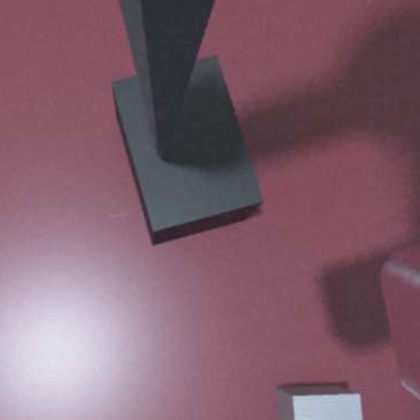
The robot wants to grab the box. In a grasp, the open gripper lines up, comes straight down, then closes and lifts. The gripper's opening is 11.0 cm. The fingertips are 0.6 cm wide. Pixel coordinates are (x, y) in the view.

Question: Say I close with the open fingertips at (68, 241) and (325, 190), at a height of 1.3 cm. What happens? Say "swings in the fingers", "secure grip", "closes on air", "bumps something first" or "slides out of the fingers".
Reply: secure grip
